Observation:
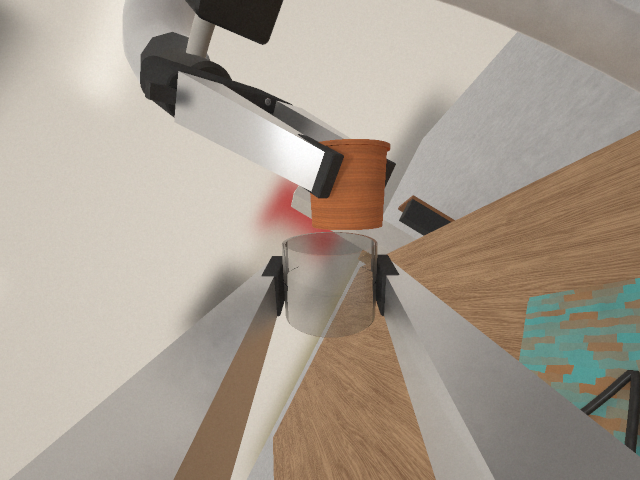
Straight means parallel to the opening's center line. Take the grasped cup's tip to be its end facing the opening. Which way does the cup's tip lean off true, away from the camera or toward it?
Toward
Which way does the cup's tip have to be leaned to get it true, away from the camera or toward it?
Away
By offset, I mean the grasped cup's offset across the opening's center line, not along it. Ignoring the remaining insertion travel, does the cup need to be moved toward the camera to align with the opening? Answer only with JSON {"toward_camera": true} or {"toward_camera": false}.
{"toward_camera": true}
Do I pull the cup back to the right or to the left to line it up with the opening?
left
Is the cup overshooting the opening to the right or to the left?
right
